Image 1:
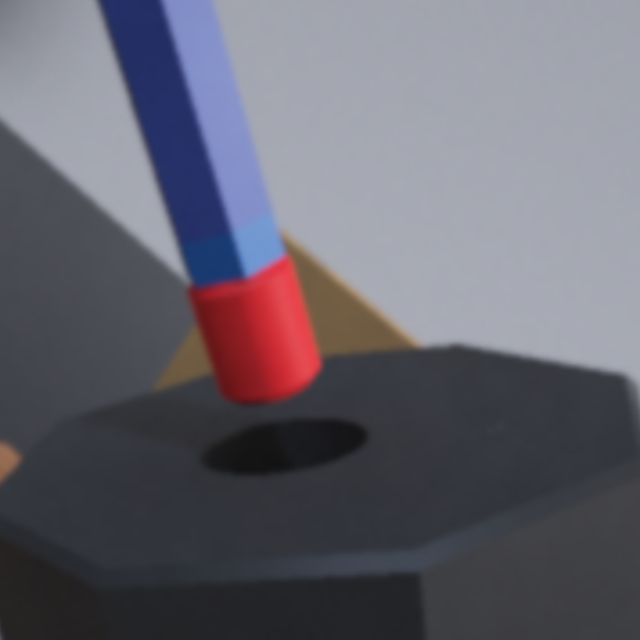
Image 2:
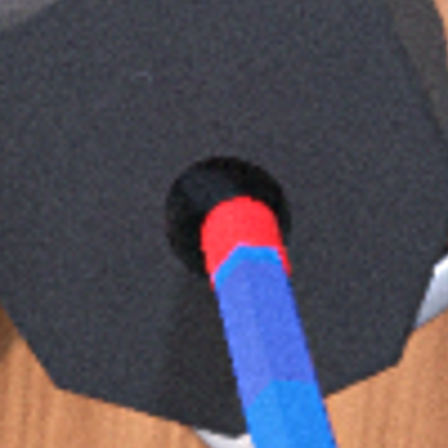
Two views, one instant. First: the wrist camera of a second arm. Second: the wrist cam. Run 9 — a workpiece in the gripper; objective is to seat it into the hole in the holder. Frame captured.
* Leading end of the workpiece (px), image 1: (272, 386)
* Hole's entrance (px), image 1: (283, 445)
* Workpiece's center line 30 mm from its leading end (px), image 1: (176, 74)
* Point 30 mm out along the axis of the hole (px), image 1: (241, 137)
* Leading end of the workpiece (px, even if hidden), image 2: (239, 232)
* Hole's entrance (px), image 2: (227, 221)
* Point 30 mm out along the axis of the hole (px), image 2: (216, 318)
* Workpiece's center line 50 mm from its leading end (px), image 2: (293, 437)
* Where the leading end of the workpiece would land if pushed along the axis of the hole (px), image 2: (241, 212)
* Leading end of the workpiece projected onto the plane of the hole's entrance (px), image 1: (281, 452)
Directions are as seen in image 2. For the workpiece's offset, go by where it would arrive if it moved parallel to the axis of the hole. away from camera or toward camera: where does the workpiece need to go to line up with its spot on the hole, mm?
away from camera, 2 mm
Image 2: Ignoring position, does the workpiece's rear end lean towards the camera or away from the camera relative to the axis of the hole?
Away
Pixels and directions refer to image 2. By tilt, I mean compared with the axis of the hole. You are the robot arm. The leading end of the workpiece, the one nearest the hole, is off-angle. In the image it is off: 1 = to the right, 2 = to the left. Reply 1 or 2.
2
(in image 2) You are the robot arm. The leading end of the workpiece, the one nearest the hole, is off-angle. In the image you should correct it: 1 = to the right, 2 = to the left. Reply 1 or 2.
1
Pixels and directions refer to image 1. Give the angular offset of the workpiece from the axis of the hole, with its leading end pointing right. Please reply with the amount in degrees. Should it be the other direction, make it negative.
9
